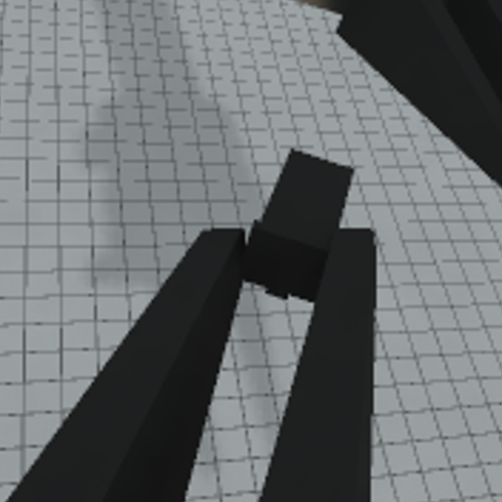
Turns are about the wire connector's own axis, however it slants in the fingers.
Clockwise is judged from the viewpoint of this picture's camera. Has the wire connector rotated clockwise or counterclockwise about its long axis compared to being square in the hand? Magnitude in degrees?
Clockwise, 20°
